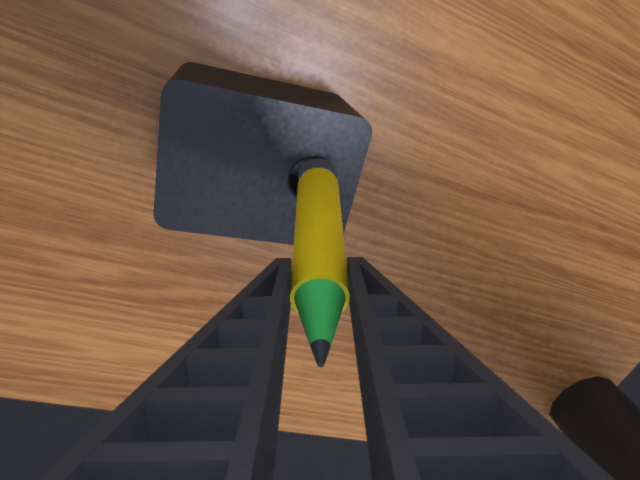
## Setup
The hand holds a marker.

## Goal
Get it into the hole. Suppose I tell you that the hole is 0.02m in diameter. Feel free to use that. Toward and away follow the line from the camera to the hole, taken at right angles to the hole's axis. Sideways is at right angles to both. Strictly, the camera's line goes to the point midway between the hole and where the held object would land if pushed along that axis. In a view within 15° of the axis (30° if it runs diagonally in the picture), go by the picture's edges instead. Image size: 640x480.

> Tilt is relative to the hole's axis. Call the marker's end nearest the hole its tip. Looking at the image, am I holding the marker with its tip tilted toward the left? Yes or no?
No

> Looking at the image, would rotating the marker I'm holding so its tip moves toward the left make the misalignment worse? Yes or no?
No

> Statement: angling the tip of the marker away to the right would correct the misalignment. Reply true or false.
false

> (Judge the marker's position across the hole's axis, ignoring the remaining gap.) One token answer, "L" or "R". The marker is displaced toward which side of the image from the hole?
R

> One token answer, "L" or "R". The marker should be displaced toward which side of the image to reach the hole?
L

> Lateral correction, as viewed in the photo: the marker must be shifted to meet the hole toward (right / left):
Left

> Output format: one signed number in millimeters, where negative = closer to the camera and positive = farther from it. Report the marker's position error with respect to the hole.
-2
